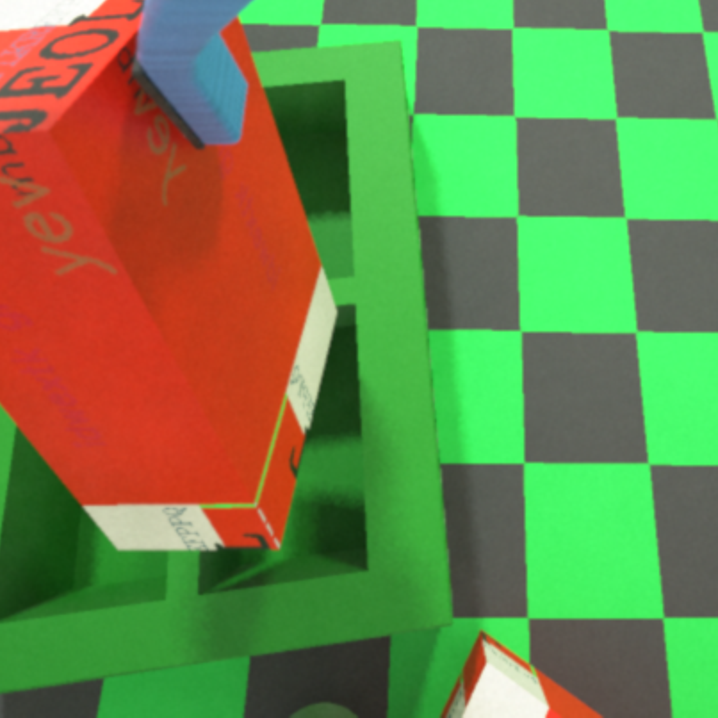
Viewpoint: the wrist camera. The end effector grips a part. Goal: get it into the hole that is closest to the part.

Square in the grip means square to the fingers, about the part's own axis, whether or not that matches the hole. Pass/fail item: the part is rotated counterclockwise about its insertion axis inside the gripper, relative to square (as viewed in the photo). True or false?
False

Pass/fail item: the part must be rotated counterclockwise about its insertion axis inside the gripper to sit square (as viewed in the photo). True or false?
True

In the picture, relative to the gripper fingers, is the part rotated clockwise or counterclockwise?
It's rotated clockwise.

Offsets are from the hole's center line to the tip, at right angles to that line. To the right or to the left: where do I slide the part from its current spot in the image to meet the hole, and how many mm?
To the right, 3.0 mm

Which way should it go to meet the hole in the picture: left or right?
Right

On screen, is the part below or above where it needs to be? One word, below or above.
above

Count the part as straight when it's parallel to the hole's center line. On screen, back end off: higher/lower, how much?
Higher, 30°

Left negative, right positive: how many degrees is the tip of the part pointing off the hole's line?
8°

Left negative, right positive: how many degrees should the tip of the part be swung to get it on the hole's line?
-8°

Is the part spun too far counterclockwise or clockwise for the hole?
Clockwise
